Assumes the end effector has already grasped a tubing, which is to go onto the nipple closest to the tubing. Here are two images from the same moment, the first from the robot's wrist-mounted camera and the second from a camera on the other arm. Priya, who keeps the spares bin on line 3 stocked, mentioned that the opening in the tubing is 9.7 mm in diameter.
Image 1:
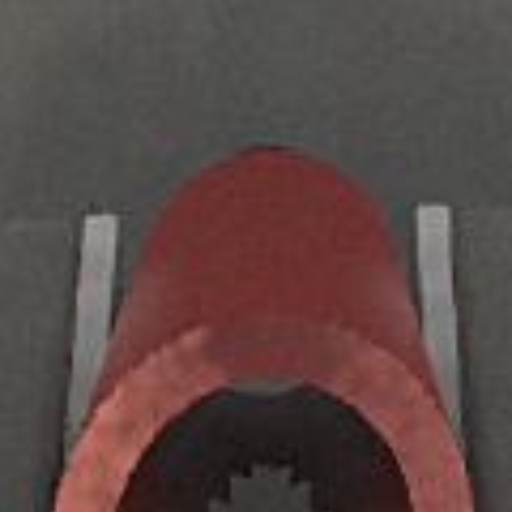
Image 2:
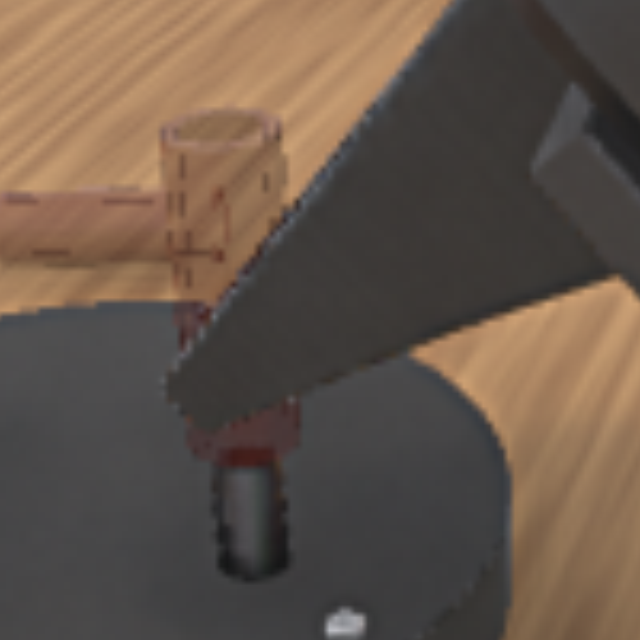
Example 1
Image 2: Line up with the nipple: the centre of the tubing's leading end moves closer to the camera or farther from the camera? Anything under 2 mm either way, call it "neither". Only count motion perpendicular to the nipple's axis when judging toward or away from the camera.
neither

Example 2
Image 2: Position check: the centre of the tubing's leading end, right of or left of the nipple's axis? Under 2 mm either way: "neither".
neither

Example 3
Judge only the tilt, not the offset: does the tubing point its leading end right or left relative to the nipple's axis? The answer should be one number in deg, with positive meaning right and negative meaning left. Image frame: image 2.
0

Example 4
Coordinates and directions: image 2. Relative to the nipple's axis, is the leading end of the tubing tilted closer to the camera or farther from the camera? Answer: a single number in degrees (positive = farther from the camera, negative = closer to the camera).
0

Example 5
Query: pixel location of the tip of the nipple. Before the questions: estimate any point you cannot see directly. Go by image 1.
(265, 280)

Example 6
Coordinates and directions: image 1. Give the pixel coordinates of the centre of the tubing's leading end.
(267, 289)

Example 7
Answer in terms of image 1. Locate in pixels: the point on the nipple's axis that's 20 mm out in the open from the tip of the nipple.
(264, 373)

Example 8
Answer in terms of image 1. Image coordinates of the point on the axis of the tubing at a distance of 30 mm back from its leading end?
(265, 456)

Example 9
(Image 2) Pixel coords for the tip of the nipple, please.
(246, 456)

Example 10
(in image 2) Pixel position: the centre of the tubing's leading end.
(245, 441)

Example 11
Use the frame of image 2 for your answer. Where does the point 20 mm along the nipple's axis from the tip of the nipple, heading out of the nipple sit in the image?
(233, 306)

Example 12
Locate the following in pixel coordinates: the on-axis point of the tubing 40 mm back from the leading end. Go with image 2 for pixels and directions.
(220, 129)

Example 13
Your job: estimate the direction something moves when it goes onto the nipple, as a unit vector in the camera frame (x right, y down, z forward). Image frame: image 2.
[0.03, 0.77, 0.64]

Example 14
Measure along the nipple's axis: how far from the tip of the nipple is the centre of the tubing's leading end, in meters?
0.0020 m

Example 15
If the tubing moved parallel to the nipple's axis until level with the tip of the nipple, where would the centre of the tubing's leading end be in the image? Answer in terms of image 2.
(246, 455)

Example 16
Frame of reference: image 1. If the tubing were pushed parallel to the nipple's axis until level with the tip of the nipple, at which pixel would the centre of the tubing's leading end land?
(267, 282)
